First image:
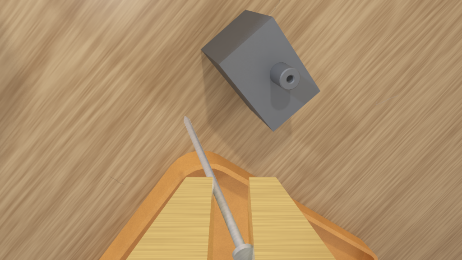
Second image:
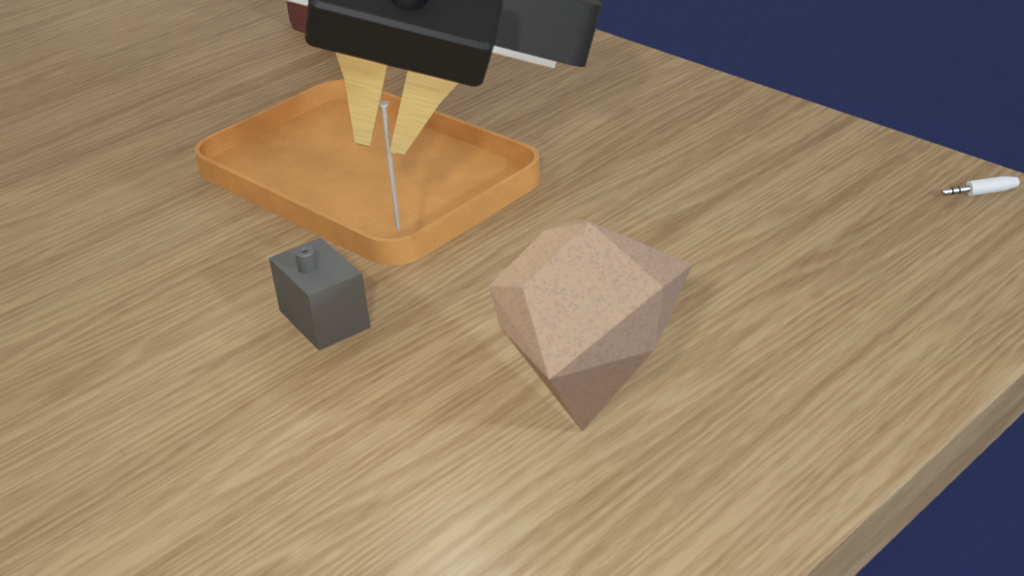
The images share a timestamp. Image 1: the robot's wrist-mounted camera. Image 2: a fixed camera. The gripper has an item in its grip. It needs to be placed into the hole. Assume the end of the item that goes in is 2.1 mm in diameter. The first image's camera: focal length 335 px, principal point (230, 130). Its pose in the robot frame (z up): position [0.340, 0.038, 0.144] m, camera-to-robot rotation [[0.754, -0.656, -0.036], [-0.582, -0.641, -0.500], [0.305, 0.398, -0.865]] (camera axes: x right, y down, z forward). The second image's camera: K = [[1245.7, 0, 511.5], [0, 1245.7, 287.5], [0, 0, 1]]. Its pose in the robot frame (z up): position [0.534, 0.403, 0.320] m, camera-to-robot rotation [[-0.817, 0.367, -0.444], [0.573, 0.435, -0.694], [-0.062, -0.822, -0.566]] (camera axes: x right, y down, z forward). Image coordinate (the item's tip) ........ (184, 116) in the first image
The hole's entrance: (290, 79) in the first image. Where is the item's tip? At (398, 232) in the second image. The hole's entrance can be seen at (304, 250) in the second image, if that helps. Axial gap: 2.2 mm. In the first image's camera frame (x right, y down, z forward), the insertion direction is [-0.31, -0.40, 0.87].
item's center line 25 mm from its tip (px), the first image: (202, 157)
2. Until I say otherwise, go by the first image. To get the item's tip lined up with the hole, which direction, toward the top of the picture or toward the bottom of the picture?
up
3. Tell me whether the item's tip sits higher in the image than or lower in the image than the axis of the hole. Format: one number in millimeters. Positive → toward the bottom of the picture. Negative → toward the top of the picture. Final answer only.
8.6
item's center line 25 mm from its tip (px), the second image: (392, 179)
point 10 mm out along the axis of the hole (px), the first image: (304, 87)
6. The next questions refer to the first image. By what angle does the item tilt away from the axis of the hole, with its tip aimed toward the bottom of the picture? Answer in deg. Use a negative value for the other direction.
-6
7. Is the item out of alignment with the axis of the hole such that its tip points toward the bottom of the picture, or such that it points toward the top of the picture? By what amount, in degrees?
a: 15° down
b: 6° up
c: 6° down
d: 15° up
b
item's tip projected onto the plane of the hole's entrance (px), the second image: (399, 237)
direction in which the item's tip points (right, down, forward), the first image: [-0.31, -0.49, 0.81]
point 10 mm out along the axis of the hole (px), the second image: (300, 230)
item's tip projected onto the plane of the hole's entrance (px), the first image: (183, 113)
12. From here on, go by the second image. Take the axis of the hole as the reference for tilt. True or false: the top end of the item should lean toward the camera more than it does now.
True
